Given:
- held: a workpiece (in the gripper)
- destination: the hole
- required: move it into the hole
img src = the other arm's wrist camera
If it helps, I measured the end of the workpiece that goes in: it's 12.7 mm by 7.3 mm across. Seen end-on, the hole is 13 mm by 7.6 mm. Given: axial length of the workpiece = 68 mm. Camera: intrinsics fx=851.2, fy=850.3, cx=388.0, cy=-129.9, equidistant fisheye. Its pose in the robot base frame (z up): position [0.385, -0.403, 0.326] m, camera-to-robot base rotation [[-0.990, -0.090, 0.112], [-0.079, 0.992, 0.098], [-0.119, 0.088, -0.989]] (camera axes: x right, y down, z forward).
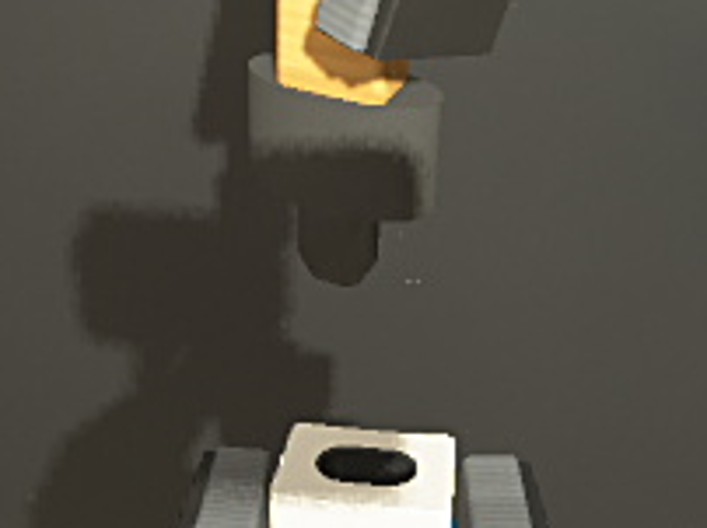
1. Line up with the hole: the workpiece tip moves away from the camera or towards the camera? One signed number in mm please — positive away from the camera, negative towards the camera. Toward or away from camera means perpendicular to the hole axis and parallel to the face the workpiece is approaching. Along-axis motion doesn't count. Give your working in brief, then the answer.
Tip at x=336, y=274, hole at x=366, y=465
Gap along the axis ≈ 18.6 mm
Pushed straight in, it lands at x=334, y=371
Its miss has a component of 92.3 px away from the camera
Scale that way ≈ 3.67 px/mm
Offset = 92.3 / 3.67 = 25.1 mm
Answer: -25.1
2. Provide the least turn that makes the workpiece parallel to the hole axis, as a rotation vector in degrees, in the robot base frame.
[12, 0, 2]
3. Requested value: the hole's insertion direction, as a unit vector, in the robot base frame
[-0.05, 0.99, 0.11]
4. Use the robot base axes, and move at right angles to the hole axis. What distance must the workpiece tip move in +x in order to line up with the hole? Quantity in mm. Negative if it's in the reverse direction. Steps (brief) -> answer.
Move right ≈ 5.2 mm, along [-0.99, -0.04, -0.14]
Move away from the camera ≈ -25.1 mm, along [0.14, 0.12, -0.98]
x: 5.2 × -0.99 + -25.1 × 0.14 = -8.7 mm
Answer: -8.7
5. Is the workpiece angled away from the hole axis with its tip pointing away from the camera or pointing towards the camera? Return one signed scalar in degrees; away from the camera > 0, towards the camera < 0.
12
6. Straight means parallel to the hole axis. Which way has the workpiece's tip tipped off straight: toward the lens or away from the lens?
Away from the lens, by 12°.
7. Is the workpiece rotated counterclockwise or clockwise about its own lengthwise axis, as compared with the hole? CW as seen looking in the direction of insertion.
clockwise
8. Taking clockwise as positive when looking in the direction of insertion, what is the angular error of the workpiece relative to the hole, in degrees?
15°
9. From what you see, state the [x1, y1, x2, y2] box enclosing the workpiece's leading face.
[310, 262, 362, 286]
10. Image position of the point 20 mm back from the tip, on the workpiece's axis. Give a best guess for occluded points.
x=339, y=167
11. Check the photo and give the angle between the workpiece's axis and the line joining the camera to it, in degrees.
52
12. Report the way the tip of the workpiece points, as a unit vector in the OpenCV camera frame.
[-0.05, 0.98, 0.19]
